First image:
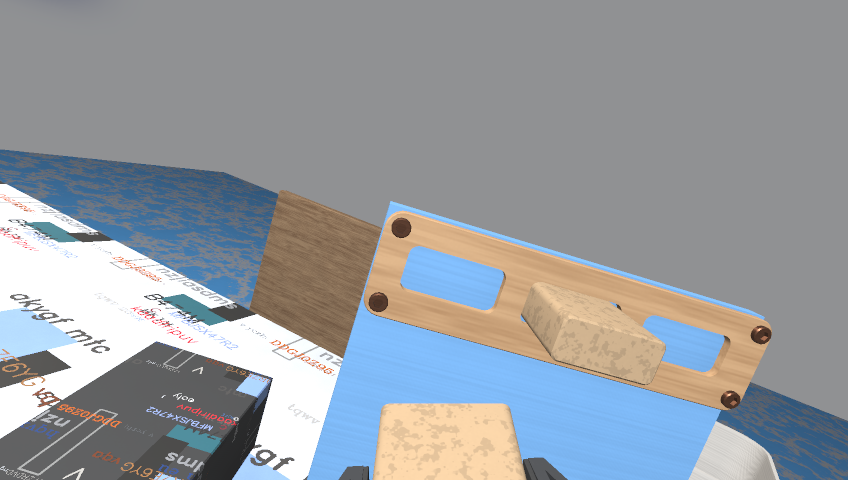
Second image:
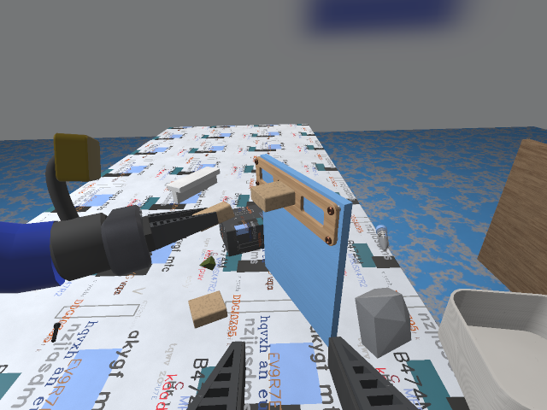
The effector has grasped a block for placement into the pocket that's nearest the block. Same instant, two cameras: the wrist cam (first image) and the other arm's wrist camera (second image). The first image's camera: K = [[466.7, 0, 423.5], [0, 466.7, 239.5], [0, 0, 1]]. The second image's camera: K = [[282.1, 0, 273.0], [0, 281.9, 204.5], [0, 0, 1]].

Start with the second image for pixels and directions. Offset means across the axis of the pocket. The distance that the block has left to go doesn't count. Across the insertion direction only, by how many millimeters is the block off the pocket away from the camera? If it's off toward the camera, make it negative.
+11 mm
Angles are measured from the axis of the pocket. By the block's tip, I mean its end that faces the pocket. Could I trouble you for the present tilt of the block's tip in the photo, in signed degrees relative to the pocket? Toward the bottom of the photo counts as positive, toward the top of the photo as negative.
-10°
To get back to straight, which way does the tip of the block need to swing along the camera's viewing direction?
Away from the camera
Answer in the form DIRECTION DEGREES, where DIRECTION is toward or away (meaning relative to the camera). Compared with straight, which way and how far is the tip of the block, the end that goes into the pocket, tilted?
toward 5
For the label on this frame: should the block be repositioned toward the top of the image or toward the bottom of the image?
Top
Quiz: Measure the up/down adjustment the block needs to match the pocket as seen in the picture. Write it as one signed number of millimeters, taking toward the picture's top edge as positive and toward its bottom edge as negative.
+24 mm
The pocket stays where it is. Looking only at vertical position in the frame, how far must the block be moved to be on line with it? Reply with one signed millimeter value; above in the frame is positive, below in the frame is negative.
+24 mm
